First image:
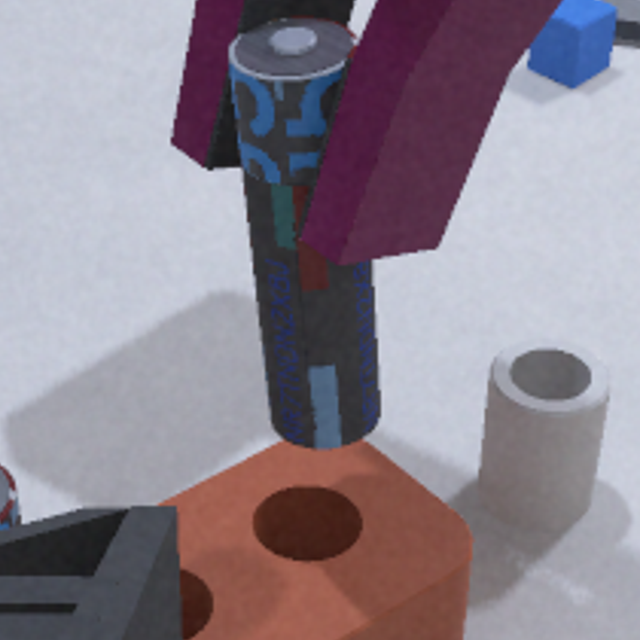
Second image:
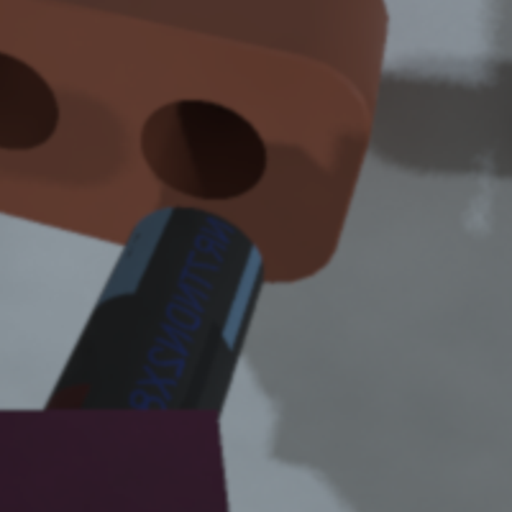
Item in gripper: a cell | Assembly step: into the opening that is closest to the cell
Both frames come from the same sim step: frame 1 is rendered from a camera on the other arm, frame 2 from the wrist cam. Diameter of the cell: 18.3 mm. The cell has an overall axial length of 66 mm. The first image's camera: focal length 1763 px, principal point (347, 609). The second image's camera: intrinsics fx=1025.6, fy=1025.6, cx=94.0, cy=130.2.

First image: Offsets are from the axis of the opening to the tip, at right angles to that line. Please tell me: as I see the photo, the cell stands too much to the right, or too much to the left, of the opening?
Too much to the right
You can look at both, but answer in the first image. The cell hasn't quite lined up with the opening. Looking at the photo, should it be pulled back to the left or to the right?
It should be pulled back to the left.
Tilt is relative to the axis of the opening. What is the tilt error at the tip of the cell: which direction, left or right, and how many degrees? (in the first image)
Right, 5°
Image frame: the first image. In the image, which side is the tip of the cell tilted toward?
Right
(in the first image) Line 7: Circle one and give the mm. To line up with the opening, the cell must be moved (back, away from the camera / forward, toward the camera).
Forward, toward the camera, 2.8 mm
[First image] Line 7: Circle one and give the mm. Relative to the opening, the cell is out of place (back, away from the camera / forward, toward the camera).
Back, away from the camera, 2.8 mm
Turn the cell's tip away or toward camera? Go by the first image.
away
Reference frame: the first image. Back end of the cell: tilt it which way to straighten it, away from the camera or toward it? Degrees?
Toward the camera, 2°
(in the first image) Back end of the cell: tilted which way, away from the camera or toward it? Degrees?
Away from the camera, 2°
